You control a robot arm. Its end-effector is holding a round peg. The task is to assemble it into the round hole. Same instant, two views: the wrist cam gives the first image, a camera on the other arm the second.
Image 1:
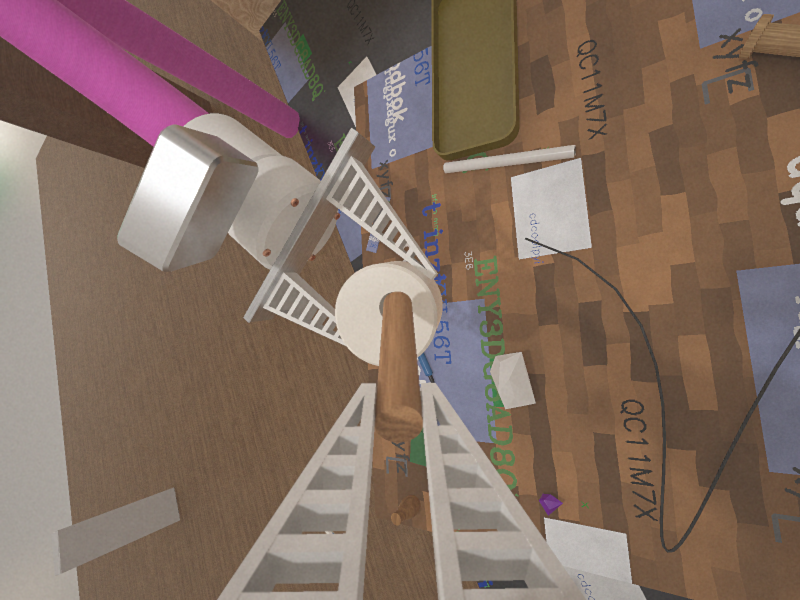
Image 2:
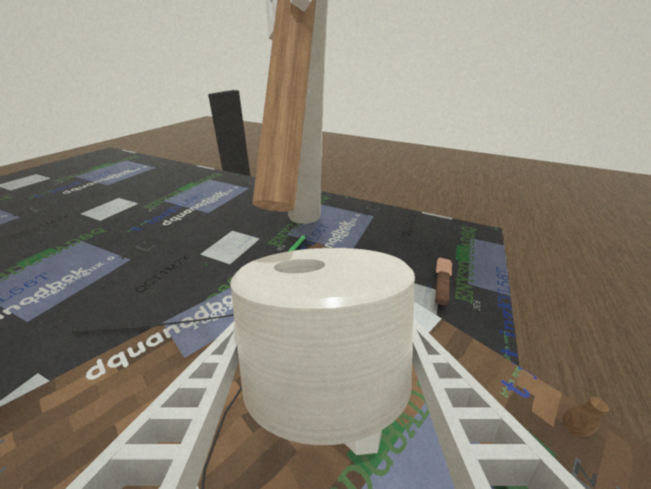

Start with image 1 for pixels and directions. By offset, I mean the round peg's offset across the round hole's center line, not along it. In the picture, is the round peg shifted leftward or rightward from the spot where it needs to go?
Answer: It's shifted rightward.

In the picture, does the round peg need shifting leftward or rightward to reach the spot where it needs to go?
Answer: It needs shifting leftward.

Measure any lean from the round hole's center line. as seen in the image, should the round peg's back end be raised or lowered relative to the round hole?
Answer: it should be raised.

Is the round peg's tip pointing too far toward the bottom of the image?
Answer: No

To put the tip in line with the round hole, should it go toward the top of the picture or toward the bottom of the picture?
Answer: down

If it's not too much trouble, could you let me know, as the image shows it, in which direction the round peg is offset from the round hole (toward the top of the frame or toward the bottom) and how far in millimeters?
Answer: Toward the top of the frame, 4.7 mm

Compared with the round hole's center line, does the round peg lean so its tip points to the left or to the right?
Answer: left
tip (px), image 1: (397, 304)
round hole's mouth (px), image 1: (394, 307)
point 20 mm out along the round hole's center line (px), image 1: (385, 315)
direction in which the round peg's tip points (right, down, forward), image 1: [-0.01, -0.42, 0.91]
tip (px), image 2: (273, 206)
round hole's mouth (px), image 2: (299, 265)
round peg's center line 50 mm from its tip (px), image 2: (290, 54)
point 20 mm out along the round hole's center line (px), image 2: (295, 199)
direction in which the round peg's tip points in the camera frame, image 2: [-0.09, 0.99, -0.12]
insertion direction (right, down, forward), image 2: [0.04, 0.98, 0.20]
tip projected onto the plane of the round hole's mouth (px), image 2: (278, 264)
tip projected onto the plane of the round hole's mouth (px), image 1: (405, 298)
